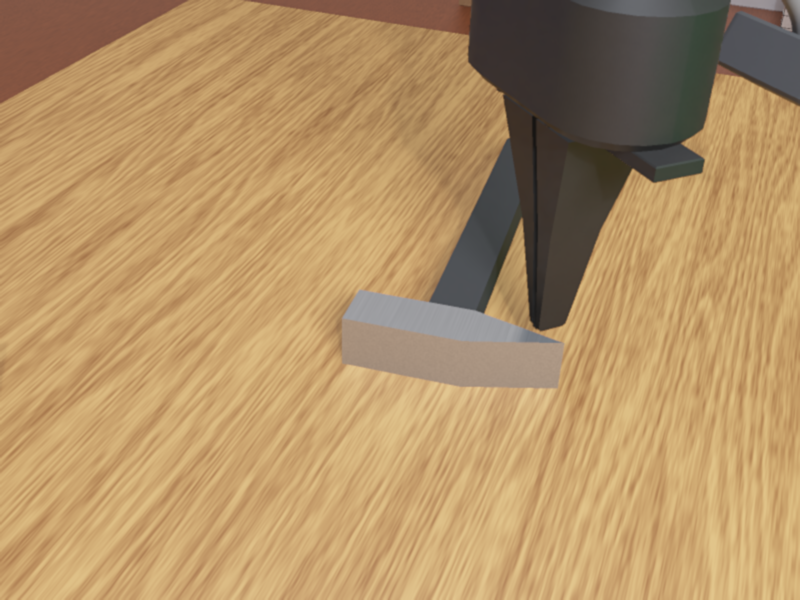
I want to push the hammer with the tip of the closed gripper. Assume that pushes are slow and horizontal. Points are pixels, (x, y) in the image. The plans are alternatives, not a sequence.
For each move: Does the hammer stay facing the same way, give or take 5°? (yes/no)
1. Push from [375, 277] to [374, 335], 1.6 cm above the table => no
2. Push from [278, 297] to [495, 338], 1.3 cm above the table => no
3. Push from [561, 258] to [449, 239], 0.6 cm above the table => no
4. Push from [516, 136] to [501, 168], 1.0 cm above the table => yes
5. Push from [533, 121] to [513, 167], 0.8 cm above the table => yes
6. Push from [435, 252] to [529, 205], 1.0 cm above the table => no
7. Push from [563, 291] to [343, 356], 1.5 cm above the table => no
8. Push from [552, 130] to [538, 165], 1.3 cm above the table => yes
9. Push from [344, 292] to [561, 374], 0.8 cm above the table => no
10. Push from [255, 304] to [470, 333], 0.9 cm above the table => yes
